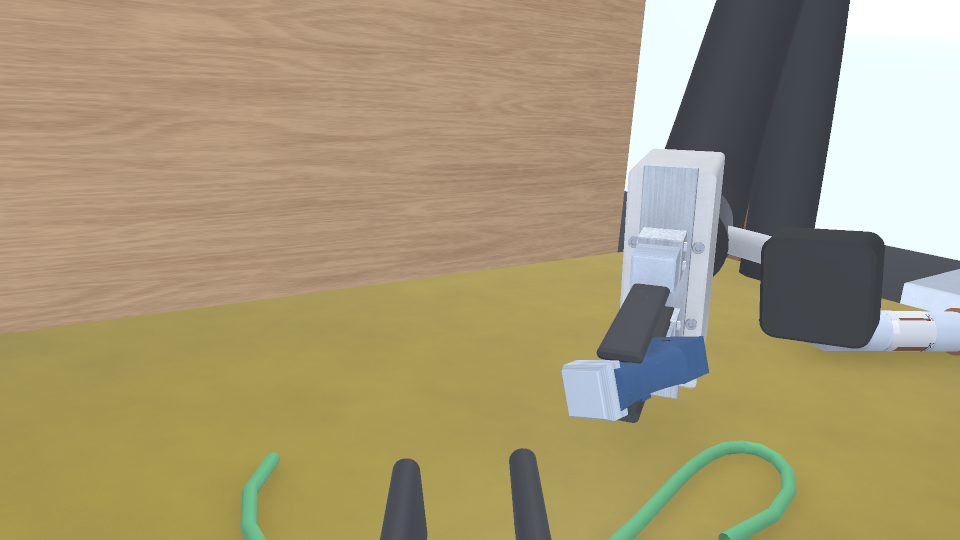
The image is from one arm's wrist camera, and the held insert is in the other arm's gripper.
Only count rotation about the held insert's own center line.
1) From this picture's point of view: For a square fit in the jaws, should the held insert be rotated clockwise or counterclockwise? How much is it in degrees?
clockwise, 18°
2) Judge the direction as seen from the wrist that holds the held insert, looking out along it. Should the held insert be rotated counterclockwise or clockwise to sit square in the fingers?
counterclockwise
